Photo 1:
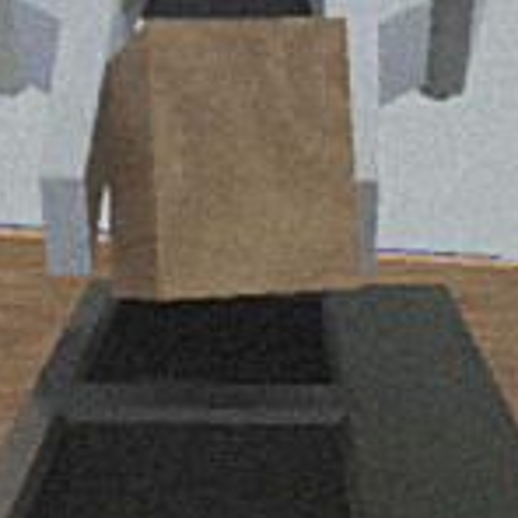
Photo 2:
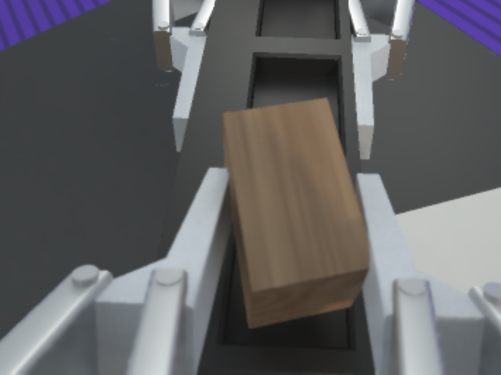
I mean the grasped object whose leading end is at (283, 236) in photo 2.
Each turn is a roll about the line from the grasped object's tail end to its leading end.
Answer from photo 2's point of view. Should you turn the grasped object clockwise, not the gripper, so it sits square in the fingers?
yes

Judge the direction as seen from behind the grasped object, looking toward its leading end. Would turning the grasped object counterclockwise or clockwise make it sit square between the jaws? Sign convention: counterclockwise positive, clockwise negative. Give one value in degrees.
-14

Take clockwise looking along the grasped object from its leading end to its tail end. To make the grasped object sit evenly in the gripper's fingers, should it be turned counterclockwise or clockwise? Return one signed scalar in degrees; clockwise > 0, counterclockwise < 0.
-14

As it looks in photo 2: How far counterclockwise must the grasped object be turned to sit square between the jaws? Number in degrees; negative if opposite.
-14
